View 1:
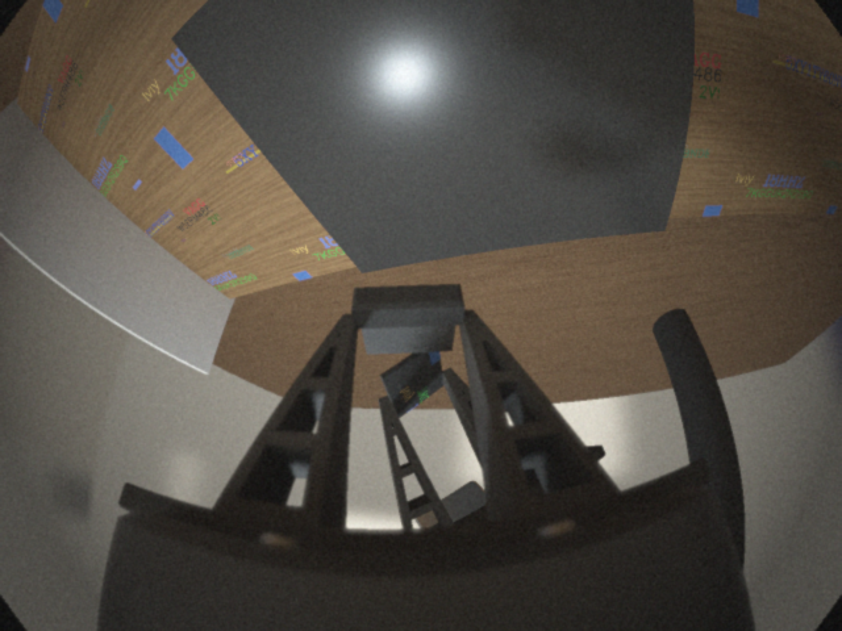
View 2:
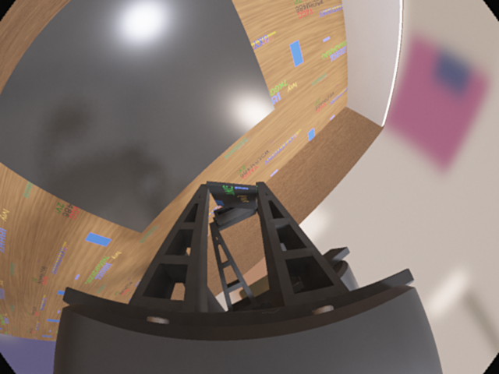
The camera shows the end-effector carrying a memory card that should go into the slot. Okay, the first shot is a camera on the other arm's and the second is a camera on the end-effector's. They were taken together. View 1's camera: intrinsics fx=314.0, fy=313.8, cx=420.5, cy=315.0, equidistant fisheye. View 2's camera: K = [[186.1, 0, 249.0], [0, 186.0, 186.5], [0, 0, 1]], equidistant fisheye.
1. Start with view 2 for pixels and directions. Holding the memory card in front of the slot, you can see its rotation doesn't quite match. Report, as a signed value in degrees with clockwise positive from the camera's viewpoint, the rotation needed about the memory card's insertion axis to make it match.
-34 degrees
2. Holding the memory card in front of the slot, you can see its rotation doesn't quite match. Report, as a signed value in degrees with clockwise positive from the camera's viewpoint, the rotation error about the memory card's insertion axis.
+34 degrees
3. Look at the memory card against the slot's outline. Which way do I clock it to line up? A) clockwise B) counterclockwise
B
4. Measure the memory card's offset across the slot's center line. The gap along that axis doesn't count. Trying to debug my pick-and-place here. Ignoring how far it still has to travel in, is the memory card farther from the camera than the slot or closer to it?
Closer
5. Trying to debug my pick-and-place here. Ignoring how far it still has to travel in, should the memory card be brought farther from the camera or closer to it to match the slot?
Farther
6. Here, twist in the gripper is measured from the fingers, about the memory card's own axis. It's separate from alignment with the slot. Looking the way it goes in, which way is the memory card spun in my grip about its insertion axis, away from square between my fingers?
Clockwise
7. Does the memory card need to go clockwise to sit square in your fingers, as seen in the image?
No
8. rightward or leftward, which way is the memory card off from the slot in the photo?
rightward
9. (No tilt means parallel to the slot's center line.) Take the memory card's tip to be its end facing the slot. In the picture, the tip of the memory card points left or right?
right
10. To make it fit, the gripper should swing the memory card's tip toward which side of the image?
Left
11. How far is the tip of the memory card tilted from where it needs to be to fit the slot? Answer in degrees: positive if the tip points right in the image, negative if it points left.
+5°
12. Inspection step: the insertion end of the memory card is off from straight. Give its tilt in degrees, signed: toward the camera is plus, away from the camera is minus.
-5°
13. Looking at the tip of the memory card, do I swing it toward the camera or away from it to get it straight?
Toward
